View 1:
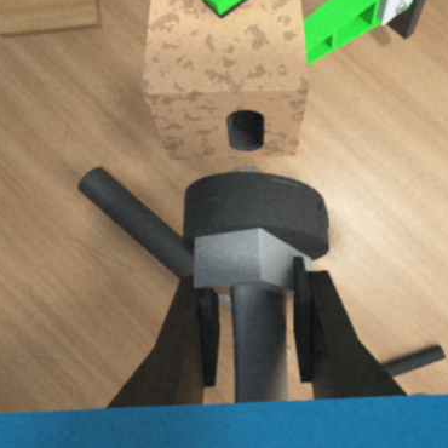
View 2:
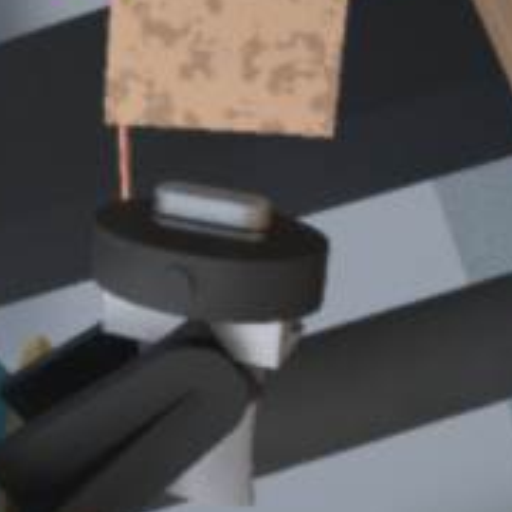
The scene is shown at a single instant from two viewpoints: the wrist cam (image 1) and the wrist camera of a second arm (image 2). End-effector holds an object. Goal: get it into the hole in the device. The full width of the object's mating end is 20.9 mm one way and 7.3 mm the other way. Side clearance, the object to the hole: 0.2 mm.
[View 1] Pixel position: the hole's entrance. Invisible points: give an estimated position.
[246, 132]
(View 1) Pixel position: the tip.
[257, 180]
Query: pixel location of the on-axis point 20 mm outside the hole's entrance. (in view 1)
[247, 205]
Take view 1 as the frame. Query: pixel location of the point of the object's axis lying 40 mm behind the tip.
[262, 360]
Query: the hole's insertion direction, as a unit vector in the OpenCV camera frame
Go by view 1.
[-0.04, -0.90, 0.44]
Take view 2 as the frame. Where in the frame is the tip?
[212, 193]
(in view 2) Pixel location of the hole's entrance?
[223, 111]
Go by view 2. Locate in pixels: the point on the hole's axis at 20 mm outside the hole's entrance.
[214, 221]
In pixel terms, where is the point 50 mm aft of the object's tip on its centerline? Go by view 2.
[194, 443]
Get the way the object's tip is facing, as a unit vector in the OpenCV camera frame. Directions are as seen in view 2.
[0.09, -0.93, -0.35]
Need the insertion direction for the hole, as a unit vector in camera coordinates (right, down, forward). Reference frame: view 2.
[0.09, -0.93, -0.35]
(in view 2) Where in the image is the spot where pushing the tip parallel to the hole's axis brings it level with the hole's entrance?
[218, 114]
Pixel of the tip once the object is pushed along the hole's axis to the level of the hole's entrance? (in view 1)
[255, 130]
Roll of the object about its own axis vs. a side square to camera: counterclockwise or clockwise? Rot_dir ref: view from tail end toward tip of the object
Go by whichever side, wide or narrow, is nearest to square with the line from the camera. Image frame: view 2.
counterclockwise
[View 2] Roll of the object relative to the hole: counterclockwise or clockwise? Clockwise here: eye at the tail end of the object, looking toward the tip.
counterclockwise
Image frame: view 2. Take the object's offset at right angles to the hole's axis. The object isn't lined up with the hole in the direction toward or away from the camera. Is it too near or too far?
Too near
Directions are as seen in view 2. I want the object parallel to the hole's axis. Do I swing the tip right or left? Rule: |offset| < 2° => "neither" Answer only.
neither
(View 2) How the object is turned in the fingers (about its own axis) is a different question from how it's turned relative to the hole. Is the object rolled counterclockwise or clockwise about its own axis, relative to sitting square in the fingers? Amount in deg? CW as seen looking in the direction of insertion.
counterclockwise, 24°
